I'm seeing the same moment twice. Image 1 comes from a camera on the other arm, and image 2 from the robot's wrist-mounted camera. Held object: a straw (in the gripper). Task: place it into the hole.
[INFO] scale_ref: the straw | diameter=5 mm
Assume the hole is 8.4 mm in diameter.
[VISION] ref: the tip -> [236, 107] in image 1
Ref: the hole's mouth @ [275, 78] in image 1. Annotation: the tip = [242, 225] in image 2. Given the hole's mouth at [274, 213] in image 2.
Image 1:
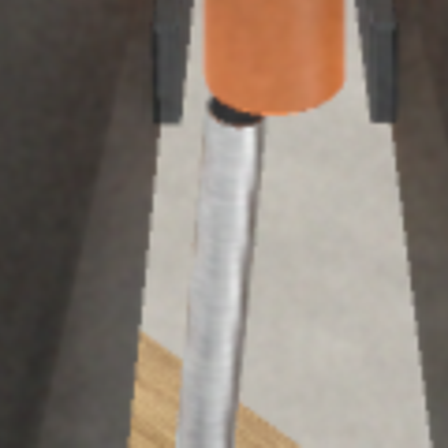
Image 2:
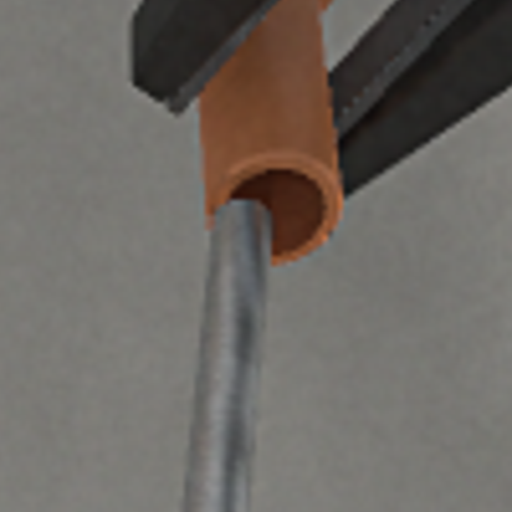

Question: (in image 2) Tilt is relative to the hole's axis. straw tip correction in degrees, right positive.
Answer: -7
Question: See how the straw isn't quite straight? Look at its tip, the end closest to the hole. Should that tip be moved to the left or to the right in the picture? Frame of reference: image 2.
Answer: Left
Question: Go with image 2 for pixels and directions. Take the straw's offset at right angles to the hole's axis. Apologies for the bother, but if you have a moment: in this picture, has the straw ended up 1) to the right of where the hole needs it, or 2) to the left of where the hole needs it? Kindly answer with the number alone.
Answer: 2
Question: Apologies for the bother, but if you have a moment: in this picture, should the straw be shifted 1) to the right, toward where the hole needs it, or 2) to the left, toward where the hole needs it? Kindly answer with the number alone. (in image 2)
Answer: 1
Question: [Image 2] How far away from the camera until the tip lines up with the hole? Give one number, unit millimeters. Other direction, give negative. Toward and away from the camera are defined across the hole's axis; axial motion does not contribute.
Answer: 1.7
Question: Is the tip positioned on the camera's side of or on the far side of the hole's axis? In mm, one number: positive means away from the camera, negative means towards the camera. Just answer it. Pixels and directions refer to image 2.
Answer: -1.7
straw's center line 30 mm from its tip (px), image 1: [207, 419]
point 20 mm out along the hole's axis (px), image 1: [278, 308]
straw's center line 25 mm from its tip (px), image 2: [220, 459]
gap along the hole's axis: 2.8 mm
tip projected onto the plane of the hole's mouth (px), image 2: [240, 201]
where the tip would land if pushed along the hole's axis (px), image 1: [236, 74]
